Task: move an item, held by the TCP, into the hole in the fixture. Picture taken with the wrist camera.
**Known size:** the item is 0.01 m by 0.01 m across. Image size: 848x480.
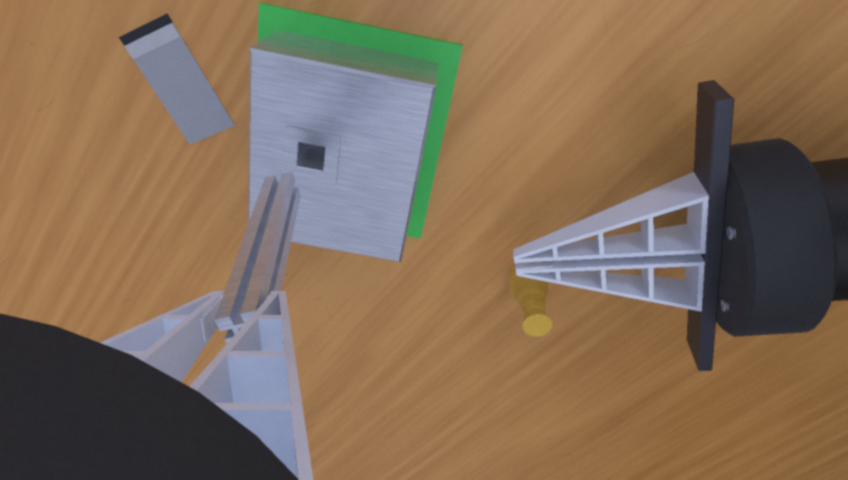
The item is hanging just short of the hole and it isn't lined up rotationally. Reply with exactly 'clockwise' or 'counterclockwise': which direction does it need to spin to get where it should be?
clockwise

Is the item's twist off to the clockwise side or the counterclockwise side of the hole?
counterclockwise

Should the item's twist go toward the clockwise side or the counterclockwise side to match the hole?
clockwise

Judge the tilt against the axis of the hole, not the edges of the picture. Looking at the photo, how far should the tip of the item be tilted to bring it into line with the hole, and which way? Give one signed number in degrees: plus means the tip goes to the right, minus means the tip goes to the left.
8.4°

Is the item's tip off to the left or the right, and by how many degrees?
The left, 8.4°

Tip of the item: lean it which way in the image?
Right

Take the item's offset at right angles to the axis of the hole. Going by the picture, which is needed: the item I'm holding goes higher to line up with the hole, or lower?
higher

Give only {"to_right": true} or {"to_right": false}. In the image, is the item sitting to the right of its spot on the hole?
{"to_right": false}

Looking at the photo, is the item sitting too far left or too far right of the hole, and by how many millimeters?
Too far left, 5.2 mm

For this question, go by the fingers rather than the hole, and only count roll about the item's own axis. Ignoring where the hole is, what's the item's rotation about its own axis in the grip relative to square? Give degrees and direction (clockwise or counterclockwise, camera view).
10.9° counterclockwise

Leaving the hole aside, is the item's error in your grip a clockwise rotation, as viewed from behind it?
No
